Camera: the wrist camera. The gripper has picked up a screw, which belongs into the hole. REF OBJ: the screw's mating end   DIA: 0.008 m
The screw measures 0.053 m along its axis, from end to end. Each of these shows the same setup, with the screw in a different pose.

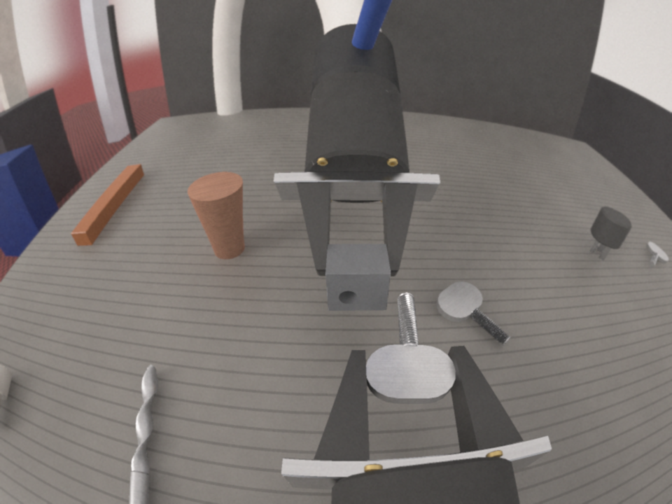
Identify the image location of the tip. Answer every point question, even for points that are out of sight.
[405, 298]
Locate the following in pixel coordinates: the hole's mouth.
[348, 297]
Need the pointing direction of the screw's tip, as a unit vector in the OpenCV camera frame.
[0.10, -0.60, 0.80]

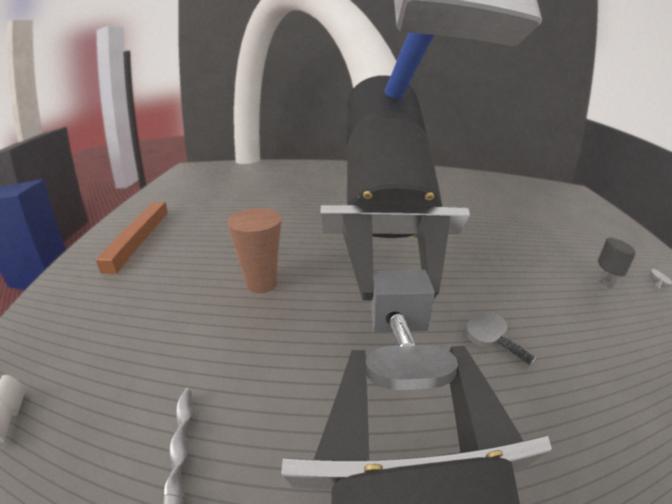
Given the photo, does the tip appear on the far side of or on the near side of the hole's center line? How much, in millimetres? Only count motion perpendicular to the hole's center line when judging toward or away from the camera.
1.0 mm to the far side
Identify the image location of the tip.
[397, 321]
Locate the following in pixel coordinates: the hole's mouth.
[394, 318]
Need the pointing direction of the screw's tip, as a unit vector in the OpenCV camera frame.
[0.05, -0.21, 0.98]

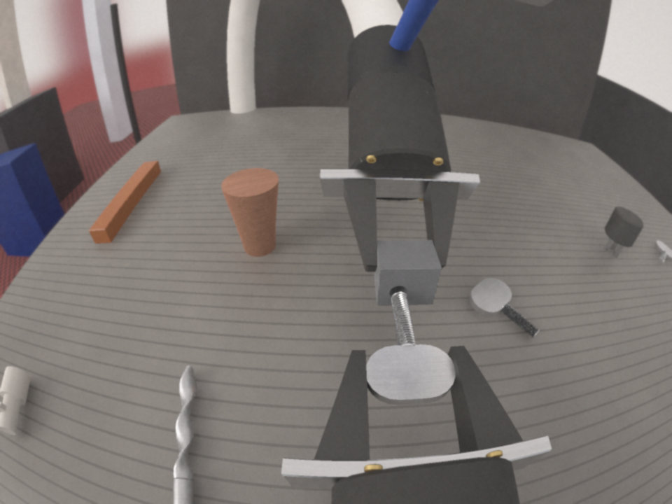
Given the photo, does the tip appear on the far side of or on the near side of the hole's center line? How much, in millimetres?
0.0 mm
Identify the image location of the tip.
[399, 297]
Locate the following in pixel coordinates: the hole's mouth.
[398, 292]
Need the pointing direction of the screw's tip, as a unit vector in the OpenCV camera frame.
[0.03, -0.61, 0.79]

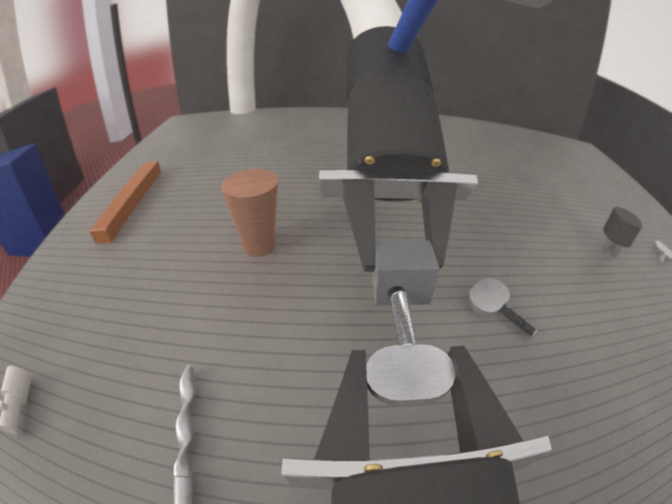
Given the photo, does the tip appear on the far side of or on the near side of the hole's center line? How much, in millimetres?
1.5 mm to the near side
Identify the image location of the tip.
[399, 296]
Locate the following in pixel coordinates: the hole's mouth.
[396, 292]
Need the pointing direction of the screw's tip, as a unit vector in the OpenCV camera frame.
[0.02, -0.63, 0.78]

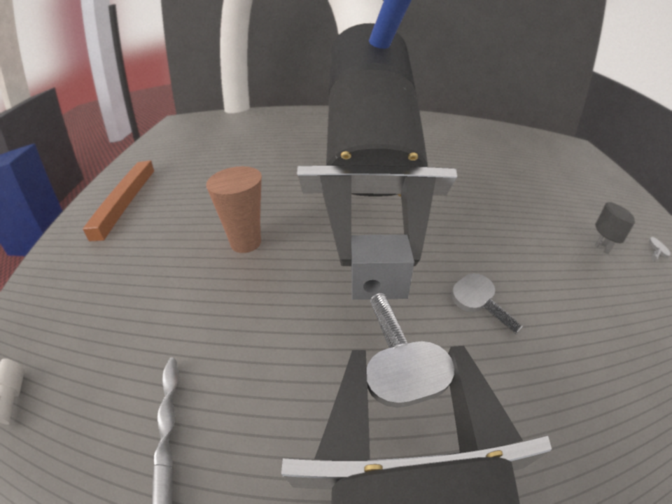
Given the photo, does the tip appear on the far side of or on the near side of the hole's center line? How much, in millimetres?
0.6 mm to the far side
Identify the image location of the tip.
[378, 299]
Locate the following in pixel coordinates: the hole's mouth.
[372, 286]
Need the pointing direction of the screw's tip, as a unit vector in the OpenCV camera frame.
[-0.22, -0.60, 0.77]

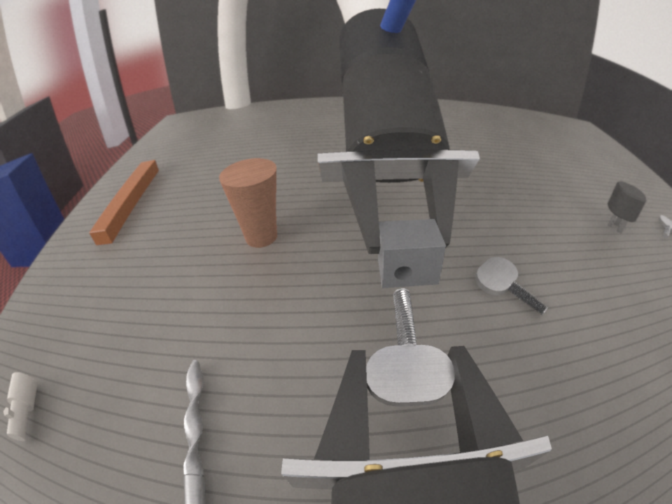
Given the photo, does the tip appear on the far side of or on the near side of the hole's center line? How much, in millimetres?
5.2 mm to the far side
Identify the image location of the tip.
[401, 293]
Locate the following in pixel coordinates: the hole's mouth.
[403, 273]
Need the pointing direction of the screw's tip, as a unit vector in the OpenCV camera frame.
[0.04, -0.68, 0.73]

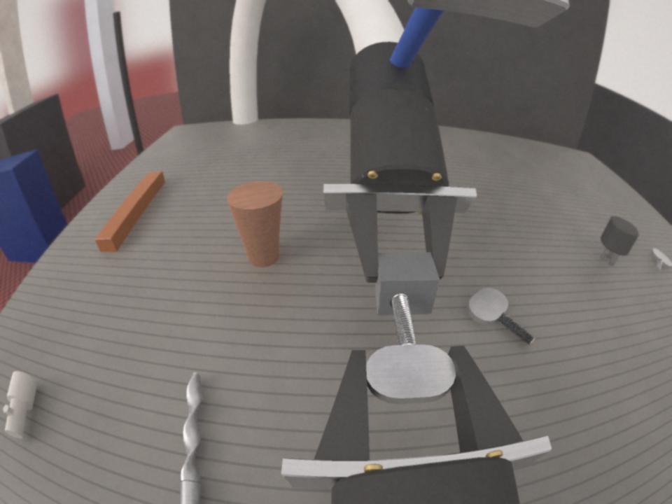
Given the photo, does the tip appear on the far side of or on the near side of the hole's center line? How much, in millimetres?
7.2 mm to the near side
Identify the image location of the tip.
[400, 299]
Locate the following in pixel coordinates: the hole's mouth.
[398, 302]
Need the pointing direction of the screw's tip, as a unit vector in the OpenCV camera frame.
[0.04, -0.58, 0.81]

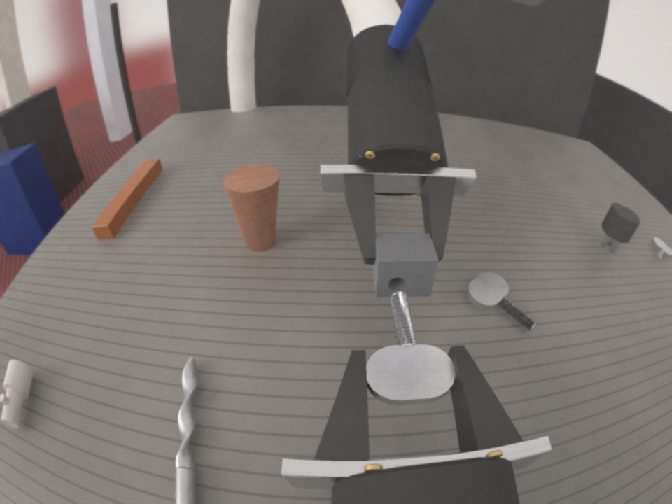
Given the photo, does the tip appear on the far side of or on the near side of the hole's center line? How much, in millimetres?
0.0 mm
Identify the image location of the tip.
[398, 297]
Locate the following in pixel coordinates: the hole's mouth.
[396, 284]
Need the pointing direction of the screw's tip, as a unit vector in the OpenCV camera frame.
[0.02, -0.62, 0.79]
